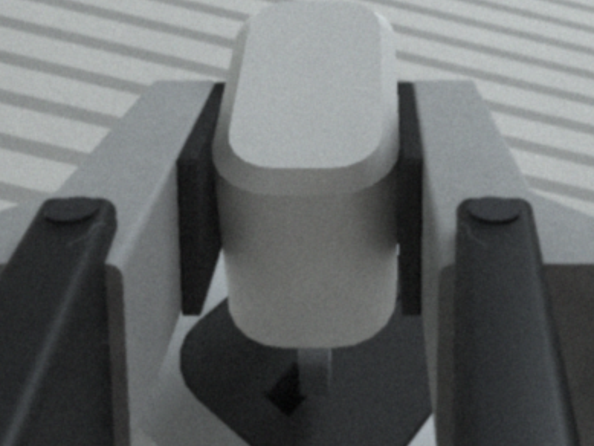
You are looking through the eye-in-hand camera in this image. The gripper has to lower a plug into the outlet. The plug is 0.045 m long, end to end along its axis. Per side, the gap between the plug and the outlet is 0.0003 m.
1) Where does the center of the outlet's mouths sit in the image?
[337, 341]
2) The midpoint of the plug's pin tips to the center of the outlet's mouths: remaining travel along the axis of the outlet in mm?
3 mm
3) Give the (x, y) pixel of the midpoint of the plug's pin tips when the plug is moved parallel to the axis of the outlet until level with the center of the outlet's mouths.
[315, 324]
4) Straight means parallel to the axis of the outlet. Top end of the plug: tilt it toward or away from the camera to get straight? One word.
away
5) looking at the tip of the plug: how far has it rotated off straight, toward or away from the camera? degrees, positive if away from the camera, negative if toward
+5°
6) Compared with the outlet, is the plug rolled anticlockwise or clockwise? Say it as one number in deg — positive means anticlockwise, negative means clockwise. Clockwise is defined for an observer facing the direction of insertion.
35
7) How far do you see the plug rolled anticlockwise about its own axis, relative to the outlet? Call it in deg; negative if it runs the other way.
35
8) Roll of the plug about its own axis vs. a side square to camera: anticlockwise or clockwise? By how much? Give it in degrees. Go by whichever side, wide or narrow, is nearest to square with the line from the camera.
5 degrees clockwise
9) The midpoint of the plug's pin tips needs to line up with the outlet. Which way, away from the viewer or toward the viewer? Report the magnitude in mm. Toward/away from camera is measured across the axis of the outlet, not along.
2 mm toward
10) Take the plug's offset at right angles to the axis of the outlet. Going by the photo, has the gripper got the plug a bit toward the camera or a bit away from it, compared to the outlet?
A bit away from the camera, 2 mm.
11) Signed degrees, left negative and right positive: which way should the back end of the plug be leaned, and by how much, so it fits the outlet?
+12°
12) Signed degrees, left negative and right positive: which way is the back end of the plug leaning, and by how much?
-12°
